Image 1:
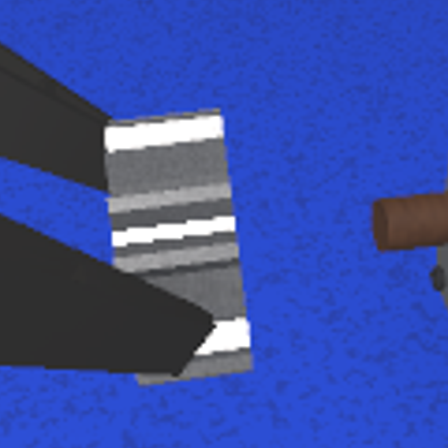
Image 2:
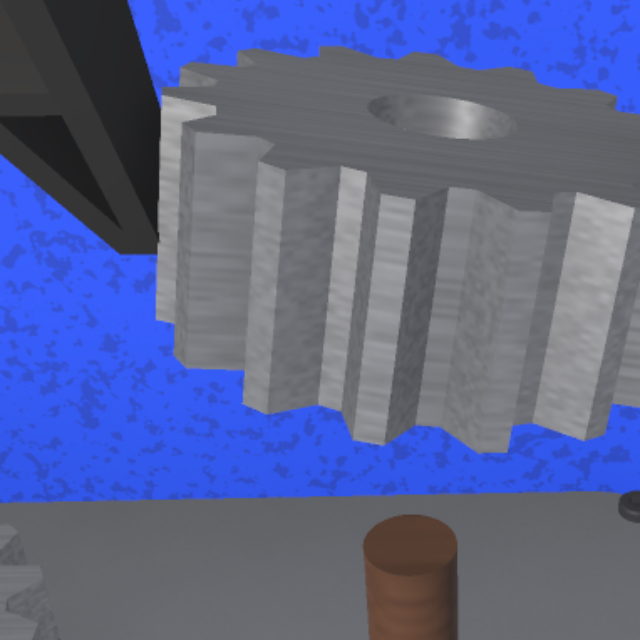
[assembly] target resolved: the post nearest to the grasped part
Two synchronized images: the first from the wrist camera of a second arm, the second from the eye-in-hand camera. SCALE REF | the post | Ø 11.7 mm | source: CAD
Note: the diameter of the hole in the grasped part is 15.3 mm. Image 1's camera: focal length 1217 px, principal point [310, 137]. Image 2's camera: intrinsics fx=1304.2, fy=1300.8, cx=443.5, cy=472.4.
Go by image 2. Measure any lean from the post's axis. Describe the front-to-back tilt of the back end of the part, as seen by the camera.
Leaning away from the camera

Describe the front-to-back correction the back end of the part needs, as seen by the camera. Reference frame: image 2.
Leaning toward the camera

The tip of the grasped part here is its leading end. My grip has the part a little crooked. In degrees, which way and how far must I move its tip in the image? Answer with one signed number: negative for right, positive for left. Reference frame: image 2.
-9°

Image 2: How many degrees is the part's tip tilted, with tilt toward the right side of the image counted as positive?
-9°

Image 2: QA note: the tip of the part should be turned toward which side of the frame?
Right

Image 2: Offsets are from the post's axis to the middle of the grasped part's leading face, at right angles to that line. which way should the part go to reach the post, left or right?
left

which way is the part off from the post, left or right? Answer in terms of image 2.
right
